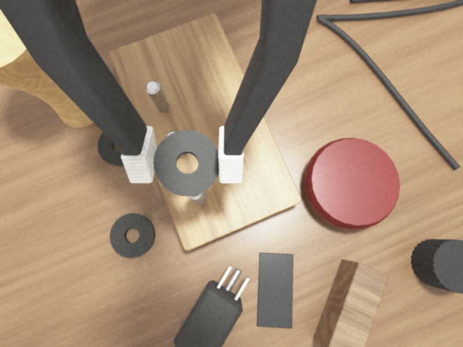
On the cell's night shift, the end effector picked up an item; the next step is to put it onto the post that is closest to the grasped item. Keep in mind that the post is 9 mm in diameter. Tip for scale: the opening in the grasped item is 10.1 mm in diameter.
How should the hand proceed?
Tilt the item's rear end 8 degrees left and 4 degrees up in the image, pivoting on its leading end. Move the item 9 mm down in the image. Then guide it straight on.
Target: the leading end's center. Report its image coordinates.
(187, 164)
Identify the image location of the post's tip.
(194, 191)
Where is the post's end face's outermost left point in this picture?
(189, 191)
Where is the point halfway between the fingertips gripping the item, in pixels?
(187, 166)
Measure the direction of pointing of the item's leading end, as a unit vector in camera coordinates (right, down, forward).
[-0.14, 0.12, 0.98]
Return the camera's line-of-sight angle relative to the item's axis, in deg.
9 degrees
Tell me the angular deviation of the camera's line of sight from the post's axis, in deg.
10 degrees
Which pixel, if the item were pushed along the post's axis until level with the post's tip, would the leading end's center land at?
(195, 176)
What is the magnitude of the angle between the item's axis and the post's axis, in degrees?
9 degrees
